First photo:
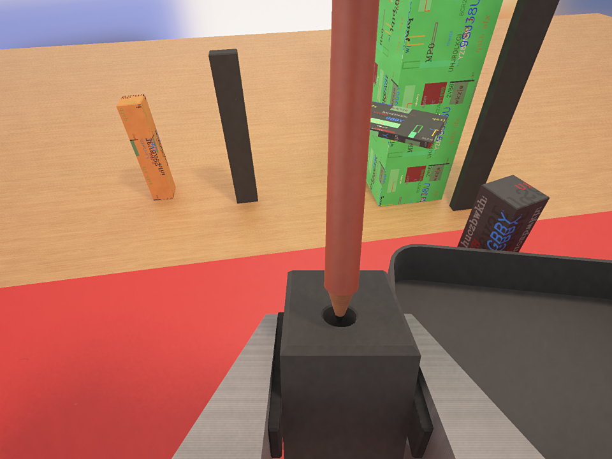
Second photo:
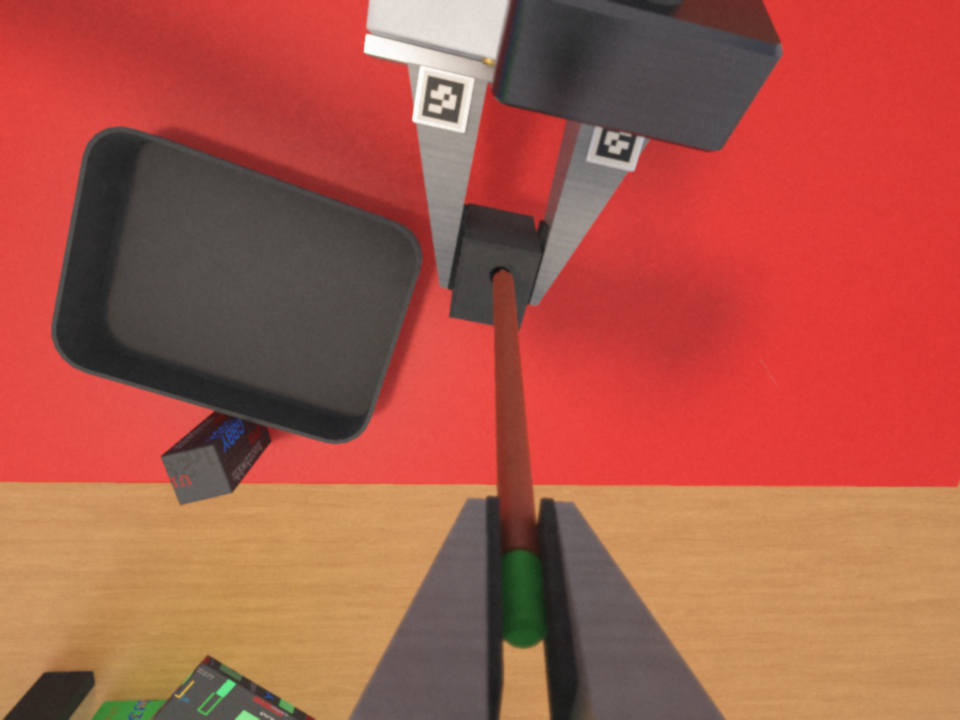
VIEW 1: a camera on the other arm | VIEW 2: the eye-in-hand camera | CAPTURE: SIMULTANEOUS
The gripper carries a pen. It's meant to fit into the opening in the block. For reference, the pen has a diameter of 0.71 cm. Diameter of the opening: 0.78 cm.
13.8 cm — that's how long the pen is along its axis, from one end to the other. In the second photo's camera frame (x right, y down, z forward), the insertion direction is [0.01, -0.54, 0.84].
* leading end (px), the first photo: (339, 322)
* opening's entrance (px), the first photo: (339, 314)
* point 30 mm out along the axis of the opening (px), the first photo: (345, 187)
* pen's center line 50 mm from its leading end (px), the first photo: (351, 72)
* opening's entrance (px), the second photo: (499, 276)
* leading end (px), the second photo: (502, 269)
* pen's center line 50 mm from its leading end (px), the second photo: (506, 339)
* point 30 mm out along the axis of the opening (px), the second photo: (501, 315)
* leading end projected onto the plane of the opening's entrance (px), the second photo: (502, 269)
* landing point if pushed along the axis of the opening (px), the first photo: (339, 322)
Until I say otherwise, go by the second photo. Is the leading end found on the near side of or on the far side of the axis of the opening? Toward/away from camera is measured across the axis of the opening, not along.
near side
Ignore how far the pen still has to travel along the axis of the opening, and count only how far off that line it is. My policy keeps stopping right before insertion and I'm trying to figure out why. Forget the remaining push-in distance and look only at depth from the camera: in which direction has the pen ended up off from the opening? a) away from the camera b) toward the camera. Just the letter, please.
b
